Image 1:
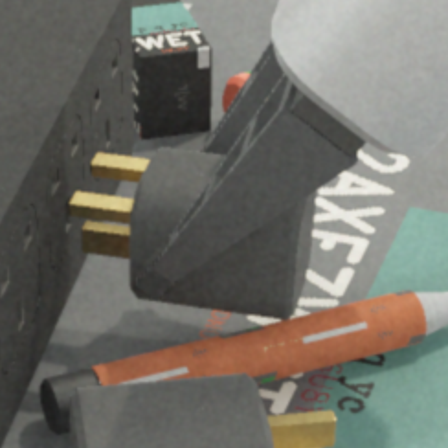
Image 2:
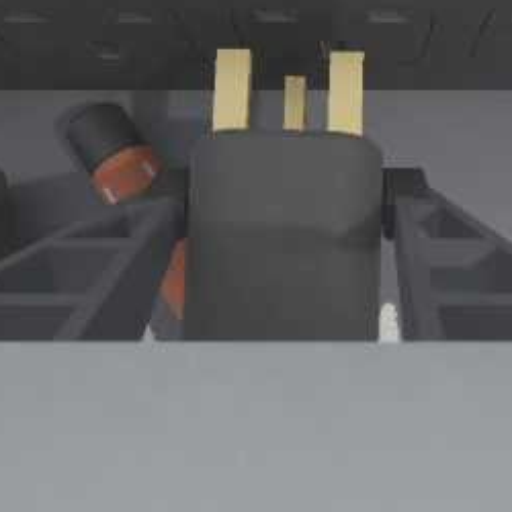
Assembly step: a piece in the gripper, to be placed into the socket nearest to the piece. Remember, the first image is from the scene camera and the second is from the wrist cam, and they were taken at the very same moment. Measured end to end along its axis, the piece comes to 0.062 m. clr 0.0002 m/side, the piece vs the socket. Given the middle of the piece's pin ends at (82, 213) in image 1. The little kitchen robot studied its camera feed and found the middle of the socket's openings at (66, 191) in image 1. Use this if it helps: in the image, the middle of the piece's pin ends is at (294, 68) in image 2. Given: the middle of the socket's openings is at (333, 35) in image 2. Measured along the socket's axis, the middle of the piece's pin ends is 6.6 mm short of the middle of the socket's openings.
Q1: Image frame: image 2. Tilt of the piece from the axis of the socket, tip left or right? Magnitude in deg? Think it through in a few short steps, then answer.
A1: Tip at (294, 68)
50 mm back along its center line: (284, 309)
If it were straight, that would be at (291, 309)
The difference has a component of 6.5 px left
At about 5.08 px/mm, that's 6.5 / 5.08 = 1.3 mm
Its back end leans asin(1.3 / 50) = 1° that way, so its tip points right
Final answer: right, 1 degree
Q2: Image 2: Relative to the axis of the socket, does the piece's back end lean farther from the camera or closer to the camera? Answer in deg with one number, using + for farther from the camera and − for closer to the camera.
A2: 2
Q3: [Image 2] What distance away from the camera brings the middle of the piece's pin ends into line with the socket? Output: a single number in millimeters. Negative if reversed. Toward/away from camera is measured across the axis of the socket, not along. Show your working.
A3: Image 2: tip at (294, 68), socket at (333, 35)
Image 1: tip at (82, 213), socket at (66, 191)
Let g be the gap along the axis, d the offset away from image 2's camera, and s the offset to the right in image 2
s ≈ -8.1 mm
In image 2 it looks 6.7 mm out along the axis: 0.92 g + 0.4 d + 0.01 s = 6.7
In image 1 it looks 5.5 mm across the axis (down is positive): 0.88 d - 0.47 s = 5.5
Solving: g = 6.5 mm, d = 1.9 mm
Final answer: -1.9
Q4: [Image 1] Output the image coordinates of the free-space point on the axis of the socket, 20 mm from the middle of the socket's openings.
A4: (136, 198)
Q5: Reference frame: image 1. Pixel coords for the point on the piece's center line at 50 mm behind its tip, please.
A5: (260, 238)
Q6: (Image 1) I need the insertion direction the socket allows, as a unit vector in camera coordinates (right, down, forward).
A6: [-0.98, -0.12, 0.18]
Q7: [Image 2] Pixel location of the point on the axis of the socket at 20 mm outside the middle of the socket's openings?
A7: (333, 128)
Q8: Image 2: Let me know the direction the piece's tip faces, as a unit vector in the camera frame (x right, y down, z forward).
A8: [0.03, -0.99, 0.16]
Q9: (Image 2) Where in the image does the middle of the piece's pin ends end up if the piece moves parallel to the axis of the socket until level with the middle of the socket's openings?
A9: (294, 38)
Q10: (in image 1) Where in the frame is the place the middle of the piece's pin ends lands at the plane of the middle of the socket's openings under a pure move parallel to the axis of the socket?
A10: (59, 211)
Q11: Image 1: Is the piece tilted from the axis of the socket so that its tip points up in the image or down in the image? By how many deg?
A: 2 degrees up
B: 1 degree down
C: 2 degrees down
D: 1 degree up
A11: A
